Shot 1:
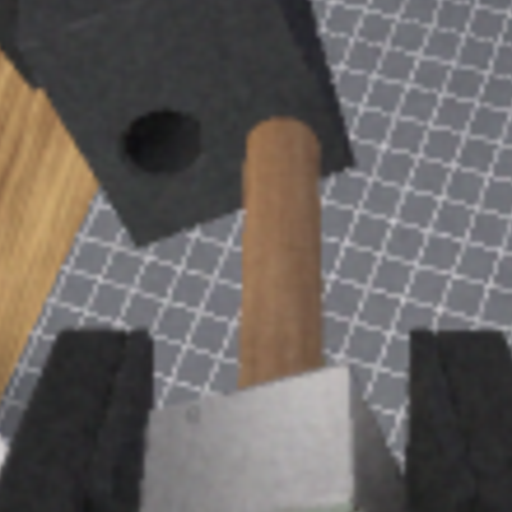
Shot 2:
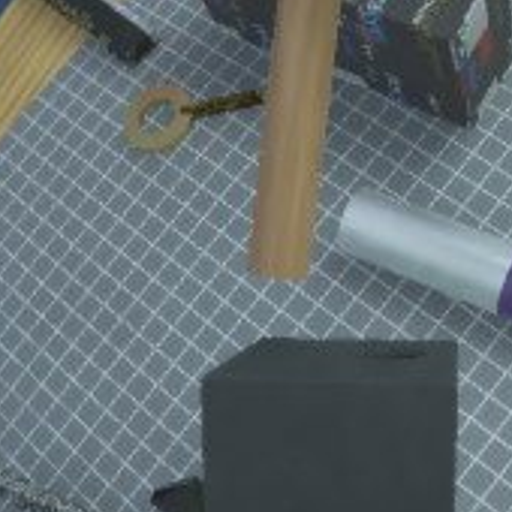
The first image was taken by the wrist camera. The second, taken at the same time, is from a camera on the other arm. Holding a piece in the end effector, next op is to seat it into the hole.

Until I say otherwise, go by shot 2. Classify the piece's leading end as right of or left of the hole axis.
left
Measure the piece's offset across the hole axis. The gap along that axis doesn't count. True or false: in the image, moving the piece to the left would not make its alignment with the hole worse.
False
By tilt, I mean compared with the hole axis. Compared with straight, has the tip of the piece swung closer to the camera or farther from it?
farther
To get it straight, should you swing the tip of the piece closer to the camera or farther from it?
closer
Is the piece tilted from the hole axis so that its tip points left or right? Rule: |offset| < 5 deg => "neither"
left
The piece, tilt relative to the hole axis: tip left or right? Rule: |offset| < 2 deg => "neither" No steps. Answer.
left
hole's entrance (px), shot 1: (165, 147)
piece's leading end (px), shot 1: (282, 147)
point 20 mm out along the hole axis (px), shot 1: (178, 258)
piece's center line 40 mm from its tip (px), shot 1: (281, 414)
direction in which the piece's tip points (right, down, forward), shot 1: [0.00, -0.59, 0.81]
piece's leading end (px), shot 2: (277, 275)
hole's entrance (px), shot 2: (385, 352)
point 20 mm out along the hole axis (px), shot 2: (386, 200)
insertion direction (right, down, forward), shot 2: [0.00, 0.99, 0.15]
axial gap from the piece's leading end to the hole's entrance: 10.2 mm
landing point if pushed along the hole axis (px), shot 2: (278, 352)
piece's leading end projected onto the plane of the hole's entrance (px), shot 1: (270, 94)
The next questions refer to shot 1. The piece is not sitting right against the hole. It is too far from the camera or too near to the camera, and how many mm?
Too near to the camera, by 5.1 mm.
